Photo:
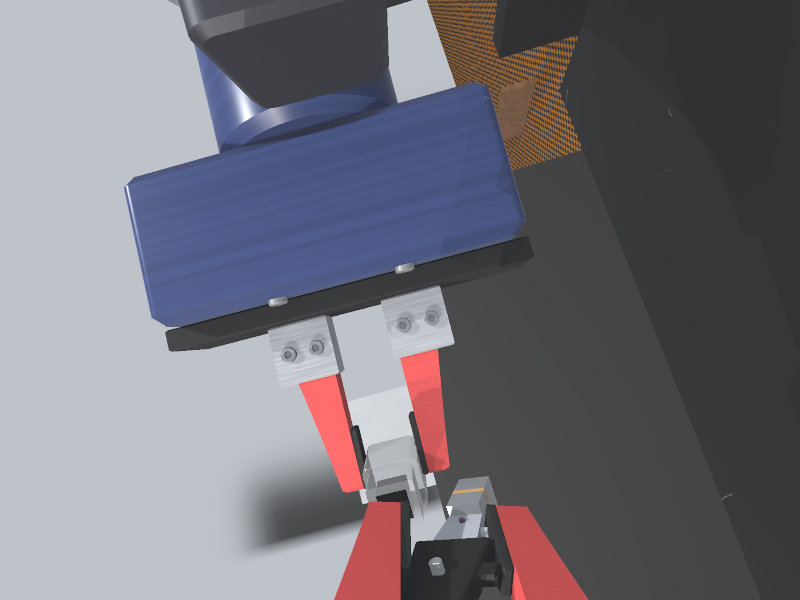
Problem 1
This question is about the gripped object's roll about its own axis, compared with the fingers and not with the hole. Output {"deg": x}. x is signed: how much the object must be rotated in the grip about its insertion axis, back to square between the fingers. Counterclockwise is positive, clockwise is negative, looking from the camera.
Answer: {"deg": -21}
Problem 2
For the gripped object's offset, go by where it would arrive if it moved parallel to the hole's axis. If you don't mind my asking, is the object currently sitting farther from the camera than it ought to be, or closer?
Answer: closer
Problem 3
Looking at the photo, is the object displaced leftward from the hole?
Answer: No
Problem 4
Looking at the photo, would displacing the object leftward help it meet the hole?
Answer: Yes
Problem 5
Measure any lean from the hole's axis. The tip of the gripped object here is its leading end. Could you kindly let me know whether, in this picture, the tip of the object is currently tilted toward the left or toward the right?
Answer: The tip is tilted toward the right.
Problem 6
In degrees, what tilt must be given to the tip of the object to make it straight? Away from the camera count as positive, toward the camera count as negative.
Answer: +2°
